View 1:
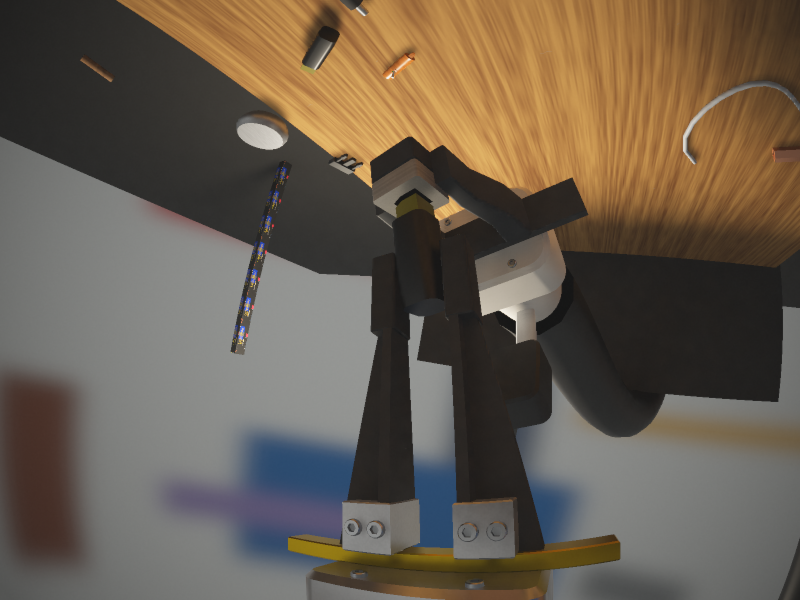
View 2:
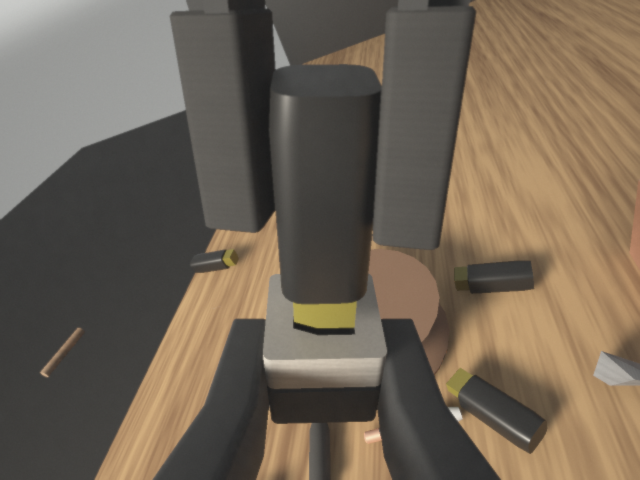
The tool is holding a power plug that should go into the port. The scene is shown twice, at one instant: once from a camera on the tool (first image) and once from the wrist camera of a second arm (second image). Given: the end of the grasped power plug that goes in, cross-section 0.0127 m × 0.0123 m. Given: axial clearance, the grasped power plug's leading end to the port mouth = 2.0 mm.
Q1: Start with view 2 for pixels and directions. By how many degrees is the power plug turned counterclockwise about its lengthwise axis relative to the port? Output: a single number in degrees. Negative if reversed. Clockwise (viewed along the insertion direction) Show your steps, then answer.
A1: Across its leading end, its midline runs from (294,306) to (351,305)
Matched to the port, that would run from (294,306) to (351,305)
So it's rolled about 0°
=> 0
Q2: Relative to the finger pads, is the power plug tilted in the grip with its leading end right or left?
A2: Left
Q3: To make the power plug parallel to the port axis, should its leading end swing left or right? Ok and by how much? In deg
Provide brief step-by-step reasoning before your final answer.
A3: Leading end at (322,306)
30 mm back along its center line: (324,183)
If it were straight, that would be at (325,183)
The difference has a component of 1.0 px left
At about 5.86 px/mm, that's 1.0 / 5.86 = 0.2 mm
Its rear end leans asin(0.2 / 30) = 0° that way
=> 0°
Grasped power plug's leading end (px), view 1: (413,205)
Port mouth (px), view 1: (412,201)
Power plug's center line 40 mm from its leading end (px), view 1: (425,290)
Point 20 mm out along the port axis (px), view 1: (418,240)
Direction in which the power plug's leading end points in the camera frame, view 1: [-0.11, -0.92, 0.38]
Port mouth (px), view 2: (322,311)
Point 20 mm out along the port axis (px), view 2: (324,238)
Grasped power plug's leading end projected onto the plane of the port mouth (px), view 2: (322,312)
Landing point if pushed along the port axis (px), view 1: (412,202)
